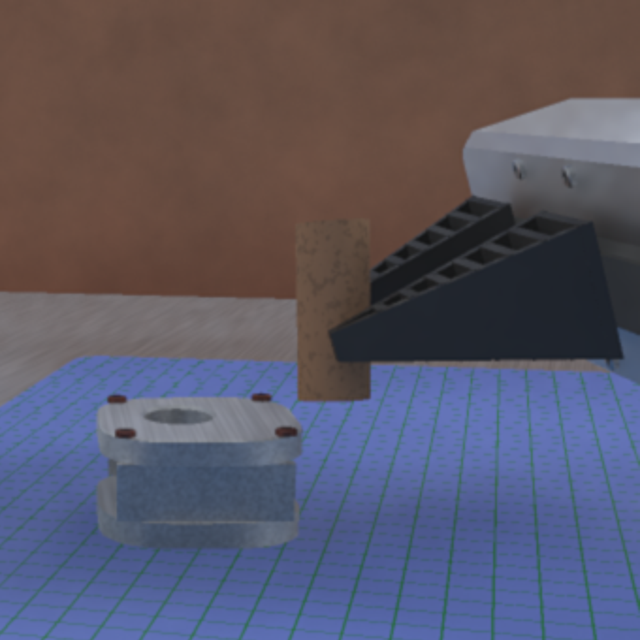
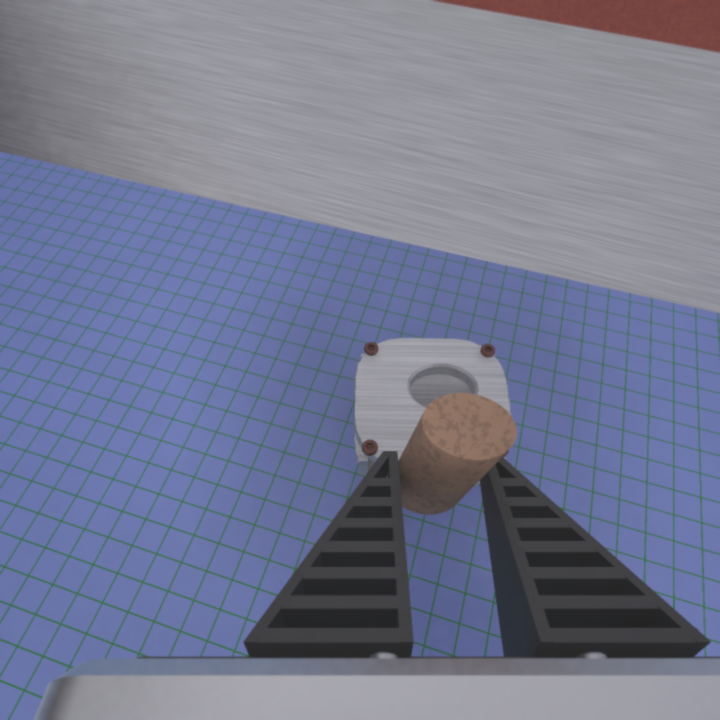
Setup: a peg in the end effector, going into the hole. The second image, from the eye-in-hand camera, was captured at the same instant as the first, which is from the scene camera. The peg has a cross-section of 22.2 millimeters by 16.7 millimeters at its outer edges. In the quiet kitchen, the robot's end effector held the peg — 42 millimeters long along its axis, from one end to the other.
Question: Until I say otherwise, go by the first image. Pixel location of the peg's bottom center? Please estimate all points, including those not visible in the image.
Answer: (333, 399)
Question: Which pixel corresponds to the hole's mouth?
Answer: (178, 414)
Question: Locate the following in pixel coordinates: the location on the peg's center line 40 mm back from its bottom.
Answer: (332, 231)
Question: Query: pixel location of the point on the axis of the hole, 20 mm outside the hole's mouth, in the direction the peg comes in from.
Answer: (180, 335)
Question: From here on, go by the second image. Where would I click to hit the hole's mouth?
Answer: (442, 386)
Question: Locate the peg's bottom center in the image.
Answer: (425, 486)
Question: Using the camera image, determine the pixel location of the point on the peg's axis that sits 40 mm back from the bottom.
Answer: (466, 429)
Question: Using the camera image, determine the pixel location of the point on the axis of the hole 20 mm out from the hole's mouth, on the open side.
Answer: (451, 355)
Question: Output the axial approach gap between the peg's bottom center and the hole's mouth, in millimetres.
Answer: 5 mm
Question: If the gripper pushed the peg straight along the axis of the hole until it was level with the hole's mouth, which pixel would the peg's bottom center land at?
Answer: (423, 491)
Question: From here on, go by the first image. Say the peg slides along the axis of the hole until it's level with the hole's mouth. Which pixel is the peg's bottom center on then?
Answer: (332, 419)
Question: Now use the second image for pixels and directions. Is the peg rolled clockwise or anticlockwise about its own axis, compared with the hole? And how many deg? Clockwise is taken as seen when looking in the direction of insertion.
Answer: Anticlockwise, 1°
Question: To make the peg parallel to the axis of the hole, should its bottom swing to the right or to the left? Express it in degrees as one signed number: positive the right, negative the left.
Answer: 7
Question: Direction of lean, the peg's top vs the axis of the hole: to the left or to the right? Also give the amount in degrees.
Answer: Right, 7°
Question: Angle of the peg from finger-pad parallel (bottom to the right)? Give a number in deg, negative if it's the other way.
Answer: -8
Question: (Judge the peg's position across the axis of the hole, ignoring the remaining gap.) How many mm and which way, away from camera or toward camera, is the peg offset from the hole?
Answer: 37 mm toward the camera.
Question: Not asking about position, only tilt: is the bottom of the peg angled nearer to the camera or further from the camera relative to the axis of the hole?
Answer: Nearer
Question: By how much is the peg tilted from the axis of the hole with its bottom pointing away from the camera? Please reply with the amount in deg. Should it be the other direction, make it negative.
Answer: -4
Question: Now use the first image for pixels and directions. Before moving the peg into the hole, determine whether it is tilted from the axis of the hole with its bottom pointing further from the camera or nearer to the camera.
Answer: Nearer
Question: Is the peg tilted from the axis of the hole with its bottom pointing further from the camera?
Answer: No
